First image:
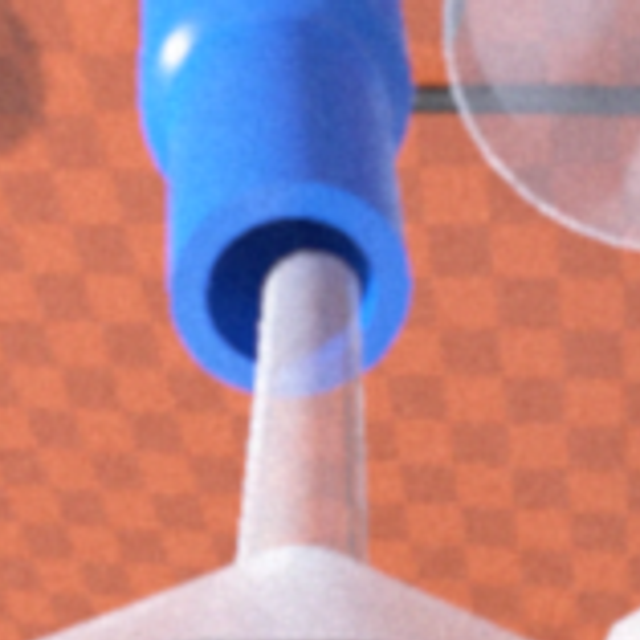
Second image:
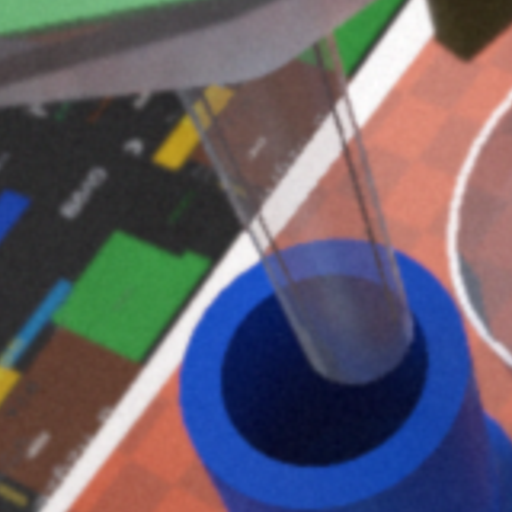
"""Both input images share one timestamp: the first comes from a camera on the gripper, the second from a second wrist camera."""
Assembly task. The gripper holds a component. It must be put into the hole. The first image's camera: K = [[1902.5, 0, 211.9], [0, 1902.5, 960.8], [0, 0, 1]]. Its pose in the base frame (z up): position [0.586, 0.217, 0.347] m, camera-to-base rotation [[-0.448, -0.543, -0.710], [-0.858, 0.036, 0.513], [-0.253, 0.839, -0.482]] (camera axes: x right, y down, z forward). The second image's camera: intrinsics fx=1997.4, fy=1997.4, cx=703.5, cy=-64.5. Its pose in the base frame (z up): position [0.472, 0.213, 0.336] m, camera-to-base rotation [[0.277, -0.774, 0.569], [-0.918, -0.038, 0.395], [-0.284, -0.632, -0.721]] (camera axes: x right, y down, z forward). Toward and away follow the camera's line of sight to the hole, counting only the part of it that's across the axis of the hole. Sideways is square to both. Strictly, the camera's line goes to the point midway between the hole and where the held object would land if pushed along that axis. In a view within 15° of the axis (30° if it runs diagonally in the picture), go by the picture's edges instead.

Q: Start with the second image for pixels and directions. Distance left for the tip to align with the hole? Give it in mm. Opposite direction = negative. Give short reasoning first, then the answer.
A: Tip at [358, 333], hole at [324, 367]
Gap along the axis ≈ 3.3 mm
Pushed straight in, it lands at [366, 357]
Its miss has a component of 43.1 px right
Scale that way ≈ 17.36 px/mm
Offset = 43.1 / 17.36 = 2.5 mm
Final answer: 2.5

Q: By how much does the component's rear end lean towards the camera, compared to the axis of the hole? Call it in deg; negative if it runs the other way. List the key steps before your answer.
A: Tip at [358, 333]
20 mm back along its center line: [287, 145]
If it were straight, that would be at [304, 160]
The difference has a component of 20.8 px farther from the camera
At about 16.96 px/mm, that's 20.8 / 16.96 = 1.2 mm
Its rear end leans asin(1.2 / 20) = 3° that way, so its tip points closer to the camera
Final answer: -3
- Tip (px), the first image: [312, 295]
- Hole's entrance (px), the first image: [290, 295]
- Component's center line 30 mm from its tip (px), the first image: [302, 585]
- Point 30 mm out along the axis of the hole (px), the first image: [310, 576]
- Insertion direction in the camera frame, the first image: [-0.02, -0.79, 0.61]
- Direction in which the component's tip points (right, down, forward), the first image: [0.05, -0.79, 0.61]
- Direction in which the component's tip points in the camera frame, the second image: [0.05, 0.63, 0.78]
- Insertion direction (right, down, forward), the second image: [0.00, 0.59, 0.81]
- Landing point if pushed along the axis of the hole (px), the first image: [310, 268]

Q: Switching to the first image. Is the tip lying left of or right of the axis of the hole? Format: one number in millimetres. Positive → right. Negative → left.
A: 1.5

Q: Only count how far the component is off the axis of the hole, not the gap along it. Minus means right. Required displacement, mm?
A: 1.5 mm
